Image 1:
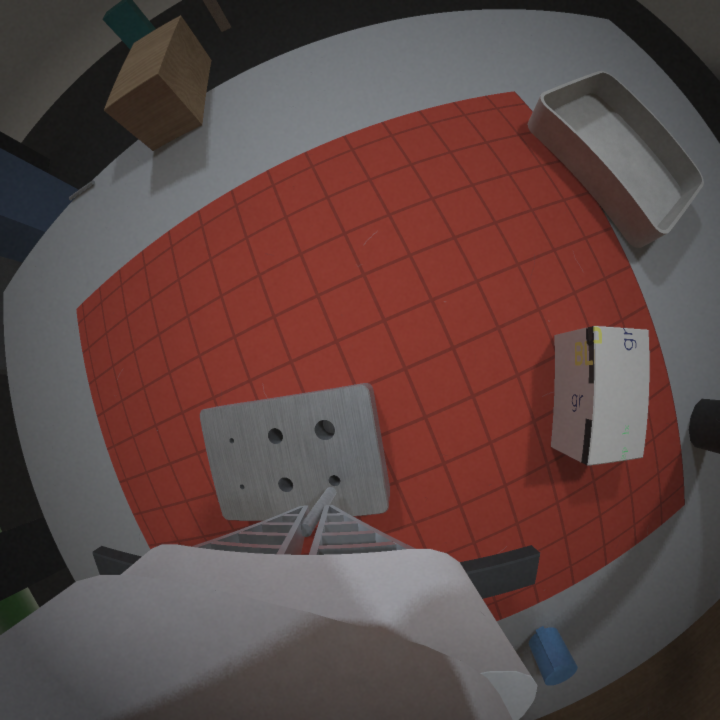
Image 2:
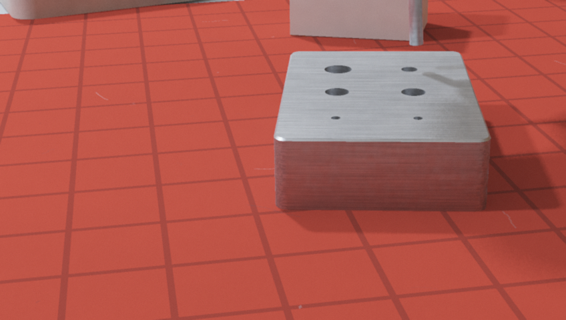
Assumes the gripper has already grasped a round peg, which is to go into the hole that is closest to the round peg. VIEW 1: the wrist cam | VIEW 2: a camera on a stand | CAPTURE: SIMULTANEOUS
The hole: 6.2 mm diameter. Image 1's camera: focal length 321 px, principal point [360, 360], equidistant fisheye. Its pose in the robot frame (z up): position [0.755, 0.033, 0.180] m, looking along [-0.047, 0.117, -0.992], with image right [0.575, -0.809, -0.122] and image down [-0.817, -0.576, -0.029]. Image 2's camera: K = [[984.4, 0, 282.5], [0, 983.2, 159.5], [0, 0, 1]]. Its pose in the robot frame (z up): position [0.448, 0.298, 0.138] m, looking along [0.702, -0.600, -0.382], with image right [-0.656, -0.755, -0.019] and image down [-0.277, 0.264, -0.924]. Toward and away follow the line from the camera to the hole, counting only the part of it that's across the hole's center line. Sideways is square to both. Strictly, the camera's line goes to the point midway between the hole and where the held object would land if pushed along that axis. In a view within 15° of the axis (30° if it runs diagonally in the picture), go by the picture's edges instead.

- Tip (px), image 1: [331, 491]
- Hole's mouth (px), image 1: [334, 480]
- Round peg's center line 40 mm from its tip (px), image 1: [309, 523]
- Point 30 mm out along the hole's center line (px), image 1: [320, 503]
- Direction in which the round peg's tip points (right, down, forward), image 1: [0.11, 0.09, 0.99]
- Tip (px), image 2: [416, 43]
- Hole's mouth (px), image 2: [409, 69]
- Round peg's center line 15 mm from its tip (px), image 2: [415, 4]
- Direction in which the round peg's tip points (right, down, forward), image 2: [0.08, 0.93, 0.36]
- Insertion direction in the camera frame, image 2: [0.02, 0.92, 0.38]
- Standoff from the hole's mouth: 10.1 mm
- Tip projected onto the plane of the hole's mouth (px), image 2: [415, 69]
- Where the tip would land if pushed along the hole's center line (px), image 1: [335, 484]
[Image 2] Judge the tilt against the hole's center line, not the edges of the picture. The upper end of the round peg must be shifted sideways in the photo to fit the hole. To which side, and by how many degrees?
Right, 3°
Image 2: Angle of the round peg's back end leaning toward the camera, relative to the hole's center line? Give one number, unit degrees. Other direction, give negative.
-1
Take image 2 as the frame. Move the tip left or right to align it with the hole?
Left
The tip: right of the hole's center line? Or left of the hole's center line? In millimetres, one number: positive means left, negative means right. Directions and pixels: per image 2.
-2.4
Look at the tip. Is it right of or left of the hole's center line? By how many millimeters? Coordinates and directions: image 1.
Right, 1.4 mm
